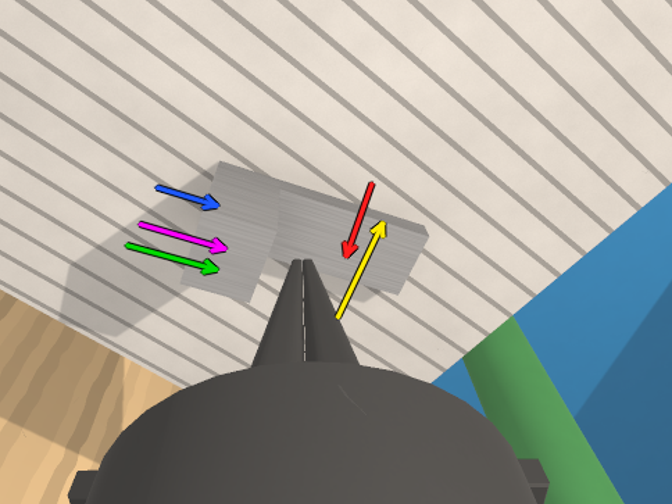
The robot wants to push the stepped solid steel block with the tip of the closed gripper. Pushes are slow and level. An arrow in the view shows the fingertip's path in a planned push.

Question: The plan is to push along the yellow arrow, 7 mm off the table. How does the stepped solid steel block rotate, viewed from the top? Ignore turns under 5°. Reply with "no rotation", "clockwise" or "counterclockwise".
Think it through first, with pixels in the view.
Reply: The push goes from [338, 316] to [382, 223].
In the view, it goes mostly up.
The center of mass is at [274, 232]. Projected to the push's height, it's at [275, 220].
The push's line passes right of the center of mass.
Pushing up, right of the center of mass, turns it counterclockwise.
Answer: counterclockwise
